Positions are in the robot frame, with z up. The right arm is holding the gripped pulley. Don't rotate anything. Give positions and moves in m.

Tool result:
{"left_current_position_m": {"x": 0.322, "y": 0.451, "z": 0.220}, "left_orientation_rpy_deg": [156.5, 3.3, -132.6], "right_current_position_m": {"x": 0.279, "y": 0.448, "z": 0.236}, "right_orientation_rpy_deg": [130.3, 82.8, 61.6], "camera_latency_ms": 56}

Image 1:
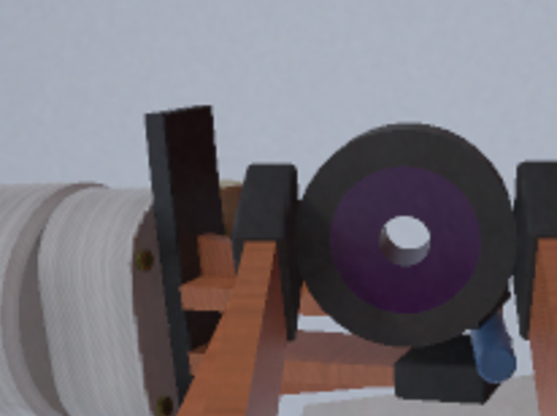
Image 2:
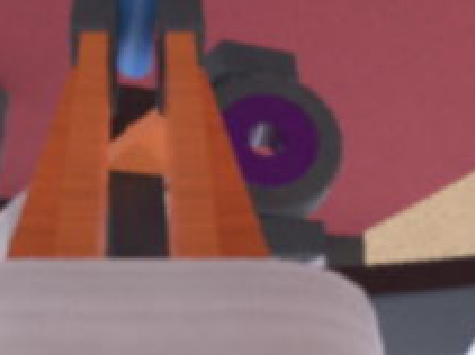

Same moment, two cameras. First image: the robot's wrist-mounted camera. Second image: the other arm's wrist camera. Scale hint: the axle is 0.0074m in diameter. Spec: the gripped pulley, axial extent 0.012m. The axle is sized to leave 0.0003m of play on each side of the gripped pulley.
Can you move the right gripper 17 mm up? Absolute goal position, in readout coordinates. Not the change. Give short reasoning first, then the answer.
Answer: Now at {"x": 0.279, "y": 0.448, "z": 0.236}
Move by {"x": 0.000, "y": 0.000, "z": 0.017}
x: 0.279 + 0.000 = 0.279
y: 0.448 + 0.000 = 0.448
z: 0.236 + 0.017 = 0.253
So: {"x": 0.279, "y": 0.448, "z": 0.253}
